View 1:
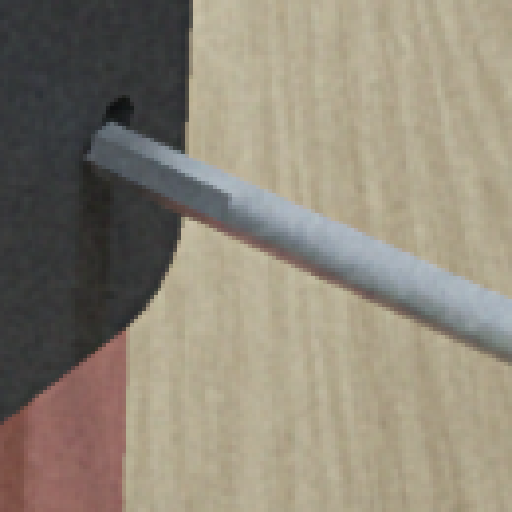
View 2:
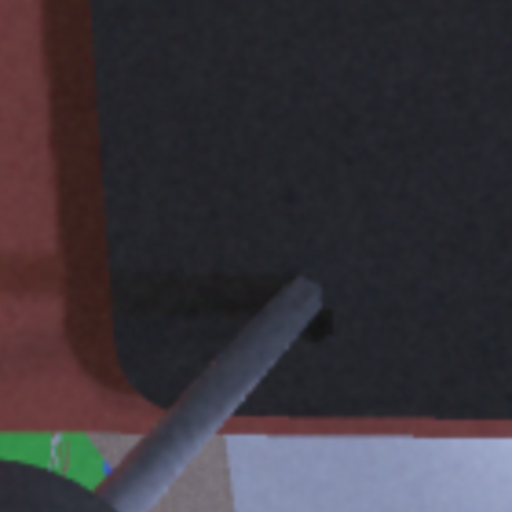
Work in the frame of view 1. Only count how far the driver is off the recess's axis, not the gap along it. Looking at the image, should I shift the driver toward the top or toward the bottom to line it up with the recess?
Shift it toward the top of the image.

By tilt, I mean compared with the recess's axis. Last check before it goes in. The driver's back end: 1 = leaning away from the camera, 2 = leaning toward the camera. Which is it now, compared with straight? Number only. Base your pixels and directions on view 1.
1

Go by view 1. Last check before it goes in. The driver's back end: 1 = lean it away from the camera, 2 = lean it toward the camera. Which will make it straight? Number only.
2

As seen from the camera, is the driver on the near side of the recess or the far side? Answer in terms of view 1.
near
